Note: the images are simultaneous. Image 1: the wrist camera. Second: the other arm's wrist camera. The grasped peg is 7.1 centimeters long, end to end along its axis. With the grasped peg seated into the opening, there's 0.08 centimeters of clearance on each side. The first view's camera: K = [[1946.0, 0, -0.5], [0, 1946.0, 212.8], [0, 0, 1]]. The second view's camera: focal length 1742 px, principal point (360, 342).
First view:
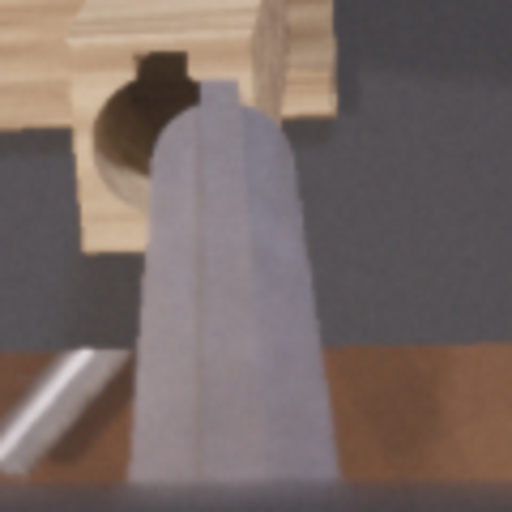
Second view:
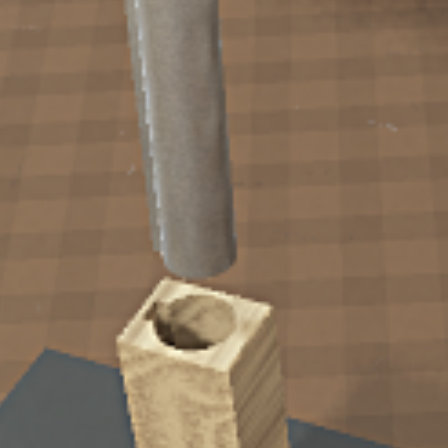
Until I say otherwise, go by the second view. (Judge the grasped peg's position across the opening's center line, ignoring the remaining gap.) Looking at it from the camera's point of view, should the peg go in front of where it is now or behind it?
front
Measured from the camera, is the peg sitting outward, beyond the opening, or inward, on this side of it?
Outward
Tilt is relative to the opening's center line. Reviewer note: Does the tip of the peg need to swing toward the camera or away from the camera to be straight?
The tip needs to swing 4° away from the camera.
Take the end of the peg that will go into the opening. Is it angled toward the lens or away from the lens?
Toward the lens
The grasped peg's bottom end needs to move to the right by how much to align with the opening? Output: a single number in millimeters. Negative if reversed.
-2
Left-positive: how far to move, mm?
2 mm
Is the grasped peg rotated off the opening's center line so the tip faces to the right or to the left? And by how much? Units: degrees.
2 degrees left
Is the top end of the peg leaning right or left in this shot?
Right.
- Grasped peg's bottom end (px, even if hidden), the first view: (222, 167)
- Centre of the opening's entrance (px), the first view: (166, 146)
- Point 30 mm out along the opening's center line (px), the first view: (128, 280)
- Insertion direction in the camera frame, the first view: [0.17, -0.35, 0.92]
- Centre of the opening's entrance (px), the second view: (195, 322)
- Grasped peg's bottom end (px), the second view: (200, 259)
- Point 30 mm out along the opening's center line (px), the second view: (172, 169)
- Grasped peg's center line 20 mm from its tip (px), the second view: (190, 150)
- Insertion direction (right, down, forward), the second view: [0.05, 0.73, 0.69]
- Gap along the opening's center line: 8 mm
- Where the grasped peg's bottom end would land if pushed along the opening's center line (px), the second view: (206, 299)
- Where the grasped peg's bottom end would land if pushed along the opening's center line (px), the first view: (228, 134)
